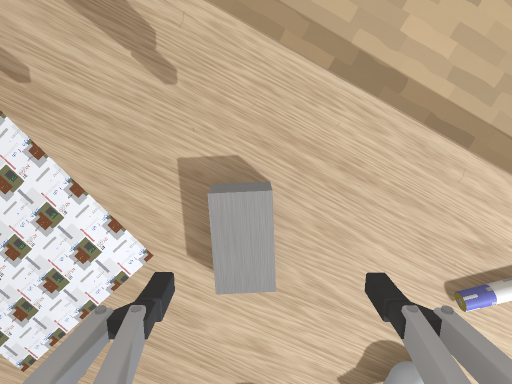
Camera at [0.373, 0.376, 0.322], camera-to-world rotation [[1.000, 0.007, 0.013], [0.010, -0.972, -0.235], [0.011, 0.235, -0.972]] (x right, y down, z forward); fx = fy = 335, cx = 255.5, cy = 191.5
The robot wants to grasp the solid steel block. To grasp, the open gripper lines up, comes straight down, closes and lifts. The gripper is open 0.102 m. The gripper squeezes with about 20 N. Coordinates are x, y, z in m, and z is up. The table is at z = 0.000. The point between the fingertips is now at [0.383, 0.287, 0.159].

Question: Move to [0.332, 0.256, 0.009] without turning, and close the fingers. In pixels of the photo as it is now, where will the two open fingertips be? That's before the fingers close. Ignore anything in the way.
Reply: [158, 235] and [261, 236]

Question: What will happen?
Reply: A finger hits the solid steel block on the way in.
